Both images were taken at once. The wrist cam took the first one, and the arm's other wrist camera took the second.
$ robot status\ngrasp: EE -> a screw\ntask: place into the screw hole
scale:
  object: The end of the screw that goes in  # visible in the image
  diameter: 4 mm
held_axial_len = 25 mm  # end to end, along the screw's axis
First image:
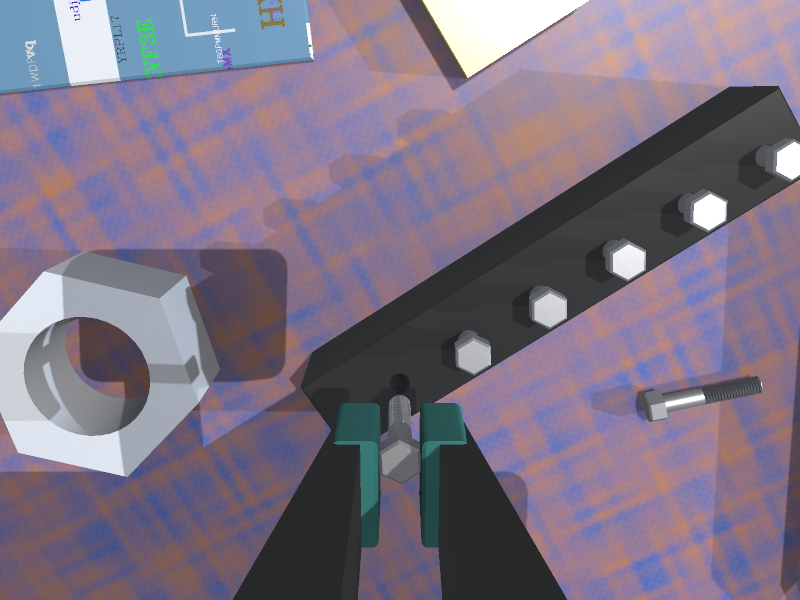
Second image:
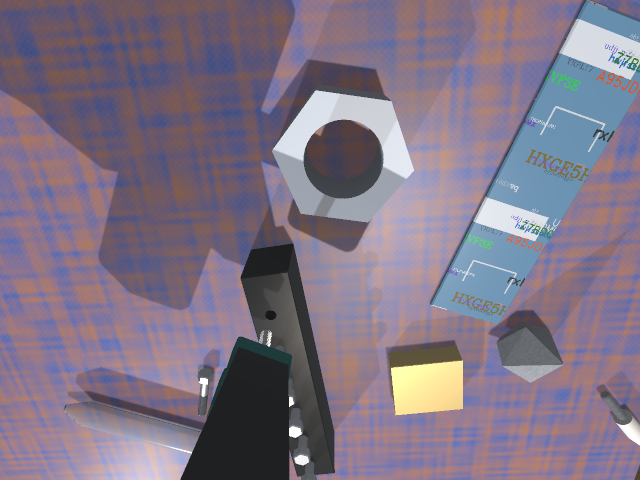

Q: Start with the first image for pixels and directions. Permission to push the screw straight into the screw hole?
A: Yes. It's lined up and straight, so push it straight in.
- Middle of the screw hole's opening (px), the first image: (399, 383)
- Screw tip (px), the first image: (399, 405)
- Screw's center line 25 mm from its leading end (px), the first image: (400, 463)
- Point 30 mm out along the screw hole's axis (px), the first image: (399, 449)
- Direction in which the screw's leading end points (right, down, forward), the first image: [0.00, -0.22, 0.97]
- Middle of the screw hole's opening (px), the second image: (270, 315)
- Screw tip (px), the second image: (266, 334)
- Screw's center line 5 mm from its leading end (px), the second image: (264, 343)
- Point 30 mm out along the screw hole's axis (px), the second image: (257, 373)
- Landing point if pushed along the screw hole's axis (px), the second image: (270, 315)
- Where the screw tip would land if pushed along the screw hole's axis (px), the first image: (399, 383)
